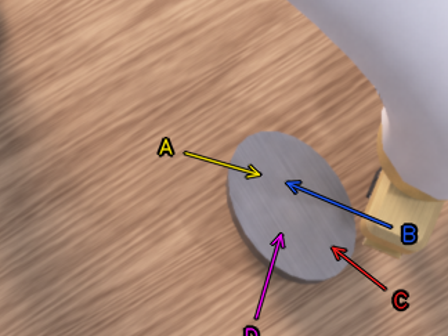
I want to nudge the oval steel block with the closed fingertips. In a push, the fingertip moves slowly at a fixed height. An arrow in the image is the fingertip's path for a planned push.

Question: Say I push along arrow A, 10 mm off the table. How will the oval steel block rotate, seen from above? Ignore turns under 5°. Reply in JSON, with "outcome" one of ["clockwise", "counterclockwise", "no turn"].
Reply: {"outcome": "clockwise"}
